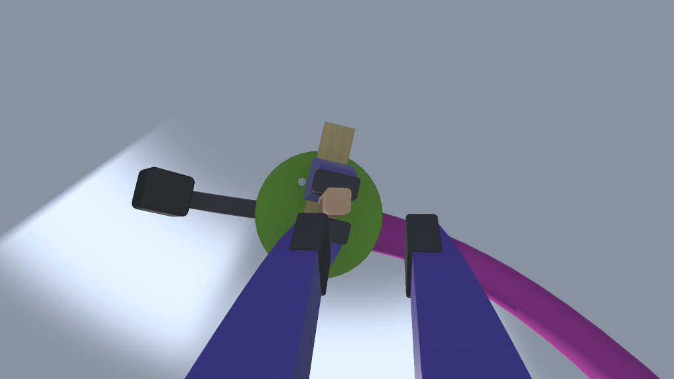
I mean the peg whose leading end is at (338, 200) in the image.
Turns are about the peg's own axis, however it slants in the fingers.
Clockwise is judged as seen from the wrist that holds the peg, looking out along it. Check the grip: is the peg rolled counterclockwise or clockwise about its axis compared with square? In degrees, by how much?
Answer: Clockwise, 10.1°

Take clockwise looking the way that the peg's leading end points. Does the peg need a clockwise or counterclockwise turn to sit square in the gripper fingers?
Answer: Counterclockwise

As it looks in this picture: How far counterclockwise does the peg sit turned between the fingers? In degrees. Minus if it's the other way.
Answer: 10.1

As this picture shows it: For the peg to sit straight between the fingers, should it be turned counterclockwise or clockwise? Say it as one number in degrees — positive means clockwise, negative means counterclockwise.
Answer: 10.1
